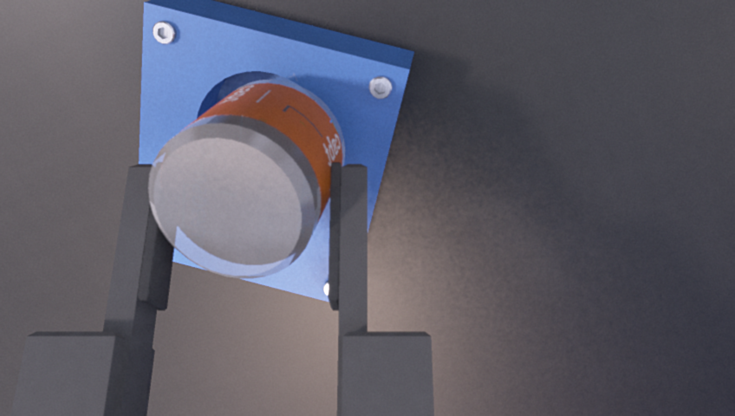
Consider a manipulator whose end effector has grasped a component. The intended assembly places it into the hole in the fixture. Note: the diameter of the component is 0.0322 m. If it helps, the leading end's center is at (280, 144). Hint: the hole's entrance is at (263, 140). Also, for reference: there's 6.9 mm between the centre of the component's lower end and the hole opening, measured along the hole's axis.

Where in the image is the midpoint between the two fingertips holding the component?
(253, 172)

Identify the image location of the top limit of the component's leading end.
(276, 86)

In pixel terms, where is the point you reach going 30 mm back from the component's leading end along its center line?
(237, 197)

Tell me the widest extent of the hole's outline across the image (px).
143 px

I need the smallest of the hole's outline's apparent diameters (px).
124 px

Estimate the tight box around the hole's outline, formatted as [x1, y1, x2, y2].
[195, 71, 331, 202]

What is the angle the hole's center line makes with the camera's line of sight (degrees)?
27.0 deg

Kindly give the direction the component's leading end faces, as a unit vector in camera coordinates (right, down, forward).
[0.14, -0.44, 0.89]

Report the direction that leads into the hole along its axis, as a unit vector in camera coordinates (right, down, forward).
[0.13, -0.46, 0.88]

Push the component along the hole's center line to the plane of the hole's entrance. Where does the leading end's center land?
(287, 134)

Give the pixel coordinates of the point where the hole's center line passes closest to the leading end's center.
(255, 150)

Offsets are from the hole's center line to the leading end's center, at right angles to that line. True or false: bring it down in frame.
True

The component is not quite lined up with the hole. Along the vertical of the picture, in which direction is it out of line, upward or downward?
Upward

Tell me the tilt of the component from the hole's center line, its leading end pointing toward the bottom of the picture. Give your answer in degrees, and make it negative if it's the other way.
+1.0

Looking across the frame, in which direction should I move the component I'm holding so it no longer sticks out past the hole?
To the left.

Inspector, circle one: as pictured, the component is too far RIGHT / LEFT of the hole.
Right

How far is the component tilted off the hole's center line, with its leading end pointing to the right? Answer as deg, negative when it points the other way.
+0.8

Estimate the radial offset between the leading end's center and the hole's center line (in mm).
6.6 mm
